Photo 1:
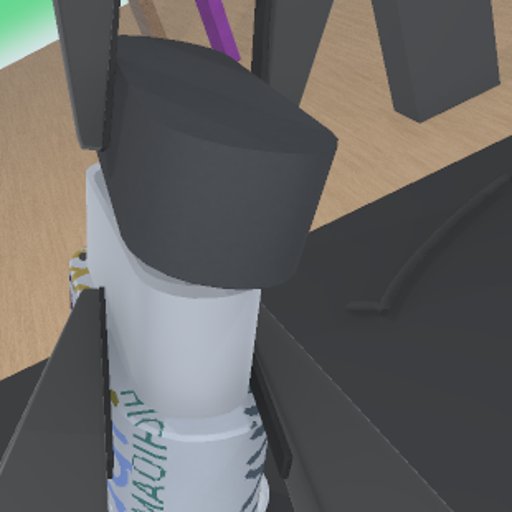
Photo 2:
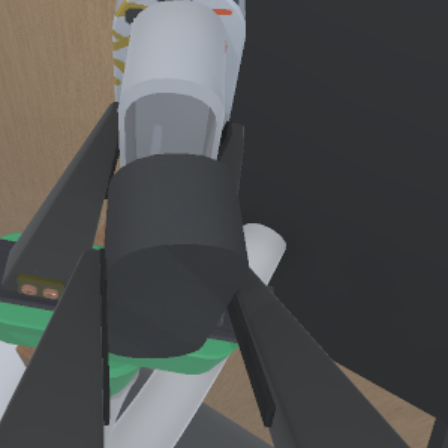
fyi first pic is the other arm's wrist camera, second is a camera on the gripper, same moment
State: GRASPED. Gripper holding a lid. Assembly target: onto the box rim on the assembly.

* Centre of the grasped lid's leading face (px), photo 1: (173, 182)
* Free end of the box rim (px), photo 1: (159, 211)
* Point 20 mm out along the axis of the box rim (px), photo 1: (164, 99)
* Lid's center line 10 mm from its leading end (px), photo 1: (186, 121)
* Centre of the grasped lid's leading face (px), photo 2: (158, 236)
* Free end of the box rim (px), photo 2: (165, 178)
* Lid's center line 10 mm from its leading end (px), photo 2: (161, 281)
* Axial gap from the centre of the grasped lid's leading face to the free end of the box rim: 8.9 mm
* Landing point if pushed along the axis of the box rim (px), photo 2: (161, 201)
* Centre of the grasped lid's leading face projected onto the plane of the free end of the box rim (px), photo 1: (170, 233)

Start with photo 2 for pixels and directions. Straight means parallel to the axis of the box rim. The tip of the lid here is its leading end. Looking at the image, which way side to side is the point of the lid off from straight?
Left

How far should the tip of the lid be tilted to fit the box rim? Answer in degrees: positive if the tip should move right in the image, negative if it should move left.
+8°

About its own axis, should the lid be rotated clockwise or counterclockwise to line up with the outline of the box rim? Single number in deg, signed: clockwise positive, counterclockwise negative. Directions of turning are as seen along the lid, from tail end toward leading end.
-5

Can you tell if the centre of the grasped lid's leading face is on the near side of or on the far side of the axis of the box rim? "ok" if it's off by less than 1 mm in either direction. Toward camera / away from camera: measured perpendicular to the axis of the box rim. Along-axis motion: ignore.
Far side

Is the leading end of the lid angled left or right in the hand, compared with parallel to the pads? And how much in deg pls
0 degrees

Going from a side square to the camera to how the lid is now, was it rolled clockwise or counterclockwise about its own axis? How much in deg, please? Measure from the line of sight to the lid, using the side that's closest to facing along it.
8 degrees clockwise

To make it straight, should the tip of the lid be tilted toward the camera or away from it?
The tip should be tilted 3° away from the camera.

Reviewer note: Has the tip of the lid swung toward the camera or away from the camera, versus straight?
The tip has swung 3° toward the camera.
